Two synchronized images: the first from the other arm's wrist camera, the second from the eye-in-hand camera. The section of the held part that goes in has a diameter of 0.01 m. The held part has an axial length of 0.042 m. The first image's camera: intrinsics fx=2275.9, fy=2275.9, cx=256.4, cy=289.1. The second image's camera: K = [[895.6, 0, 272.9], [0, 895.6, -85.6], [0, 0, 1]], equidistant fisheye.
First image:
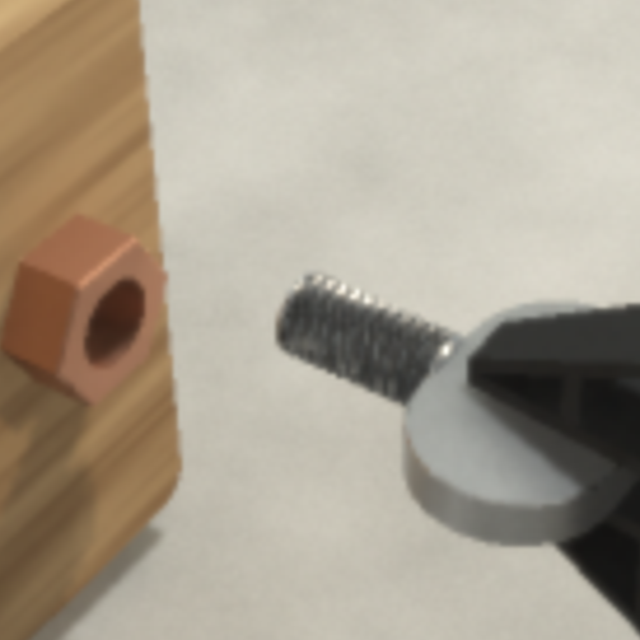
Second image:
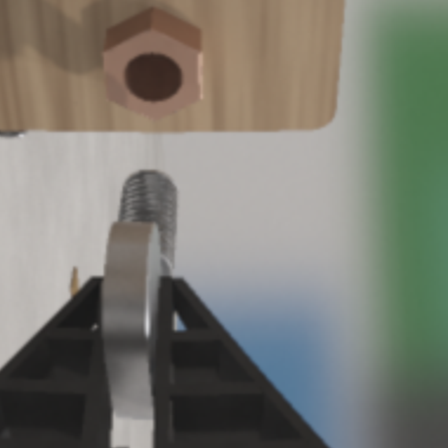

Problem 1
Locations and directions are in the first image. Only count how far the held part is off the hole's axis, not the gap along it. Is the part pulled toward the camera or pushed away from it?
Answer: pushed
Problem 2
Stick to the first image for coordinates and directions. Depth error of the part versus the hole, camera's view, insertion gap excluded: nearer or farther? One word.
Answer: farther
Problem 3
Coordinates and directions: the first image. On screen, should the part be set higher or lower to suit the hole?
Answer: lower
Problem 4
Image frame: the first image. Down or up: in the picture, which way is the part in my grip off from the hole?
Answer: up
